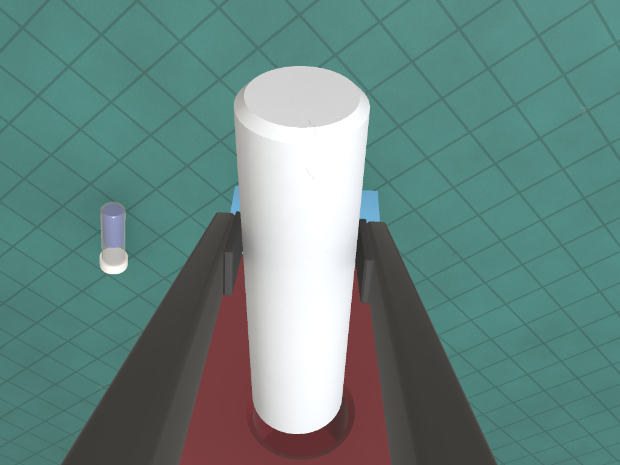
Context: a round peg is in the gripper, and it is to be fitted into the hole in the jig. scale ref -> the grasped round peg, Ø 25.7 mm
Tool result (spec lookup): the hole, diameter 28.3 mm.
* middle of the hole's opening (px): (300, 409)
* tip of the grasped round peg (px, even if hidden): (297, 397)
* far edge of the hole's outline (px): (301, 369)
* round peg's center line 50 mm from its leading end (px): (299, 278)
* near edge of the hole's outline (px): (300, 453)
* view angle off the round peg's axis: 33°
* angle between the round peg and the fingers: 70°
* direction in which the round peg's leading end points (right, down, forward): [-0.02, 0.73, 0.68]
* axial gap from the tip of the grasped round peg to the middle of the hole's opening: 7.2 mm
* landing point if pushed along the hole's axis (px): (297, 411)
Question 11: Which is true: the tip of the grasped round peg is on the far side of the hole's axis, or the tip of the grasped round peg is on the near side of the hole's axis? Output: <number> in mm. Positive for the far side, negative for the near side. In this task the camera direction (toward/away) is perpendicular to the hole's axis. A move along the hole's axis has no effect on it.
-0.8
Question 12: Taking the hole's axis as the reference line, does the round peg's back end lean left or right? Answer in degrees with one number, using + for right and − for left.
0
